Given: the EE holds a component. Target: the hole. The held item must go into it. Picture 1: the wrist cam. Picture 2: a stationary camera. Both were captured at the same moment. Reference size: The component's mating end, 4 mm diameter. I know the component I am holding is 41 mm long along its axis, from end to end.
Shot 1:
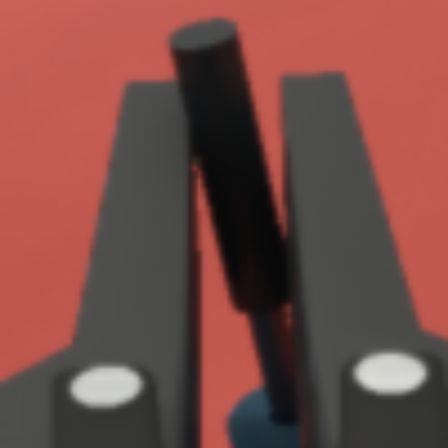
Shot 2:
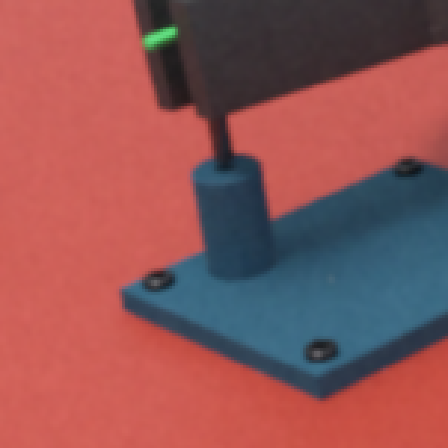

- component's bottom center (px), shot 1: (286, 399)
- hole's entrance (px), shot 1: (288, 411)
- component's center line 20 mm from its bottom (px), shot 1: (247, 229)
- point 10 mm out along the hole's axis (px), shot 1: (269, 329)
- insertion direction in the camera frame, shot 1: [0.20, 0.89, 0.42]
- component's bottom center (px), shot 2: (224, 159)
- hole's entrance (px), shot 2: (225, 167)
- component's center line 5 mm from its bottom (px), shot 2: (219, 134)
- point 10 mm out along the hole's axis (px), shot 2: (217, 116)
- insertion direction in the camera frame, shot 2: [0.12, 0.87, 0.48]
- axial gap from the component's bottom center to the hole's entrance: 1.5 mm
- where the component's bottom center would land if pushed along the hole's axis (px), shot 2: (225, 167)
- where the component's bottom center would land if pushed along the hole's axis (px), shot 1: (289, 411)
